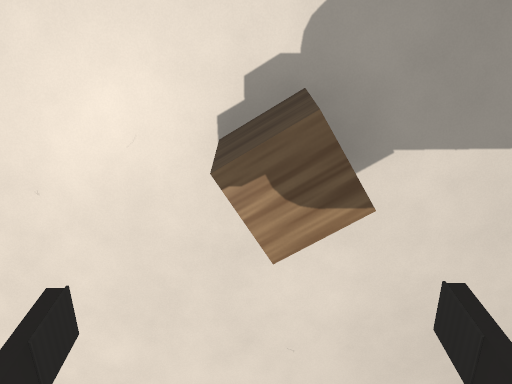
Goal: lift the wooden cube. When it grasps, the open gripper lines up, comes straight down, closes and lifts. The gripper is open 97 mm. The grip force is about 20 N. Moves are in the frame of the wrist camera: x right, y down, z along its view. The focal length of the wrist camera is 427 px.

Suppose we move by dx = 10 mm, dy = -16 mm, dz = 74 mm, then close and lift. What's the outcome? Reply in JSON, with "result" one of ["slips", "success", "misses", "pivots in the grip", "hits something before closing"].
{"result": "slips"}

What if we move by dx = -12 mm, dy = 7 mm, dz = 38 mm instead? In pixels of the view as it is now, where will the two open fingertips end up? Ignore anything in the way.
[86, 300] and [357, 296]

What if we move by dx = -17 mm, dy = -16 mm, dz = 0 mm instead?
[11, 251] and [374, 247]
